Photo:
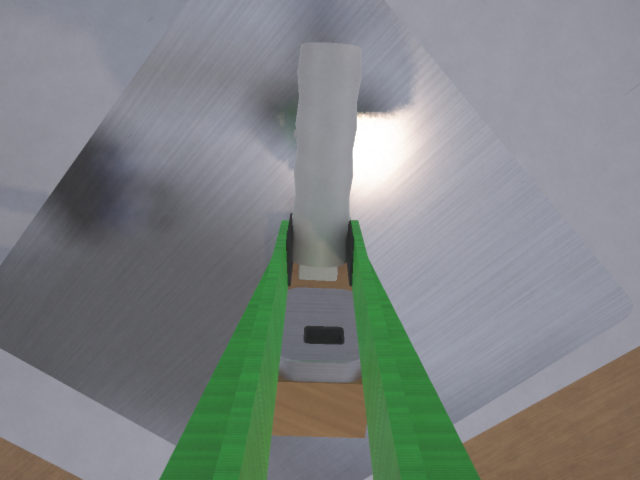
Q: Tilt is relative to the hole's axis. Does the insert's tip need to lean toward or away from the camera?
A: It needs to lean away from the camera.
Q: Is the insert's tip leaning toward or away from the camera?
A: It's leaning toward the camera.
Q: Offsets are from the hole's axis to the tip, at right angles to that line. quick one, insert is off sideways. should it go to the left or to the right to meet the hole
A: to the right
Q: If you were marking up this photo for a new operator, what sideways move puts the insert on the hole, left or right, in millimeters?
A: Right, 3.5 mm
